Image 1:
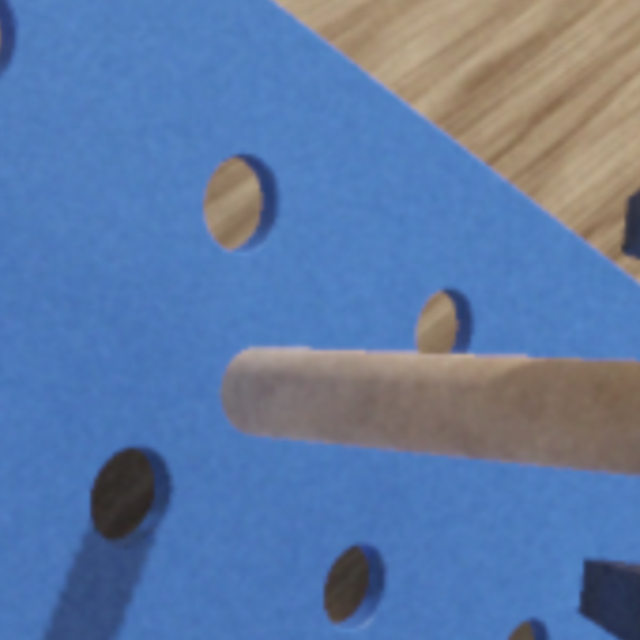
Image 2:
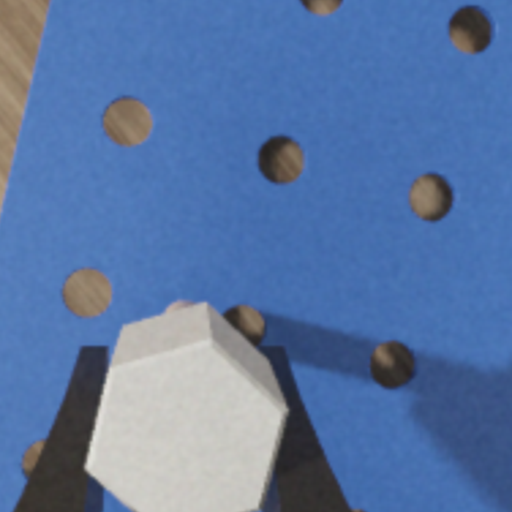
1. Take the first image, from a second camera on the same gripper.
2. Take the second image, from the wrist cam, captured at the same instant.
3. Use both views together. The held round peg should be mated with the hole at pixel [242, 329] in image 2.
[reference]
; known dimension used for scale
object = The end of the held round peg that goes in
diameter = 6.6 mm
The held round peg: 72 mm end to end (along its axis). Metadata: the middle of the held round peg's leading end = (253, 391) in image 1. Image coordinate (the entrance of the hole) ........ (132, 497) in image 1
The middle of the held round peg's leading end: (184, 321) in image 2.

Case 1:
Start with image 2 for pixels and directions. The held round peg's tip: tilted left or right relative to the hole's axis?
right
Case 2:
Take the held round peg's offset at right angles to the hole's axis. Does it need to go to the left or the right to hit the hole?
right
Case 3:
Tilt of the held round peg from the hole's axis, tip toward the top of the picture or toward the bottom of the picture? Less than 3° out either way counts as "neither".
up
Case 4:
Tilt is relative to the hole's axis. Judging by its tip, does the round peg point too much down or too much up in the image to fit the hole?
up
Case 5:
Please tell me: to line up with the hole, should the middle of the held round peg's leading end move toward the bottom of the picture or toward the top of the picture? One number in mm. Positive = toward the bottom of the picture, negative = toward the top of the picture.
1.5
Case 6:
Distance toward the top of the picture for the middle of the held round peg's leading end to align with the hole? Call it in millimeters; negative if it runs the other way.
-1.5
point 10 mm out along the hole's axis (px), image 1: (215, 520)
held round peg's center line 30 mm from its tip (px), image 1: (536, 411)
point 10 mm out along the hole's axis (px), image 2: (251, 331)
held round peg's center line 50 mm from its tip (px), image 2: (185, 390)
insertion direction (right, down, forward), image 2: [-0.08, -0.02, 1.00]
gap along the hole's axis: 9.9 mm
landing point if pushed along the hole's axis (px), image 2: (179, 320)
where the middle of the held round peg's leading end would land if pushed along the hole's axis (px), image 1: (170, 374)
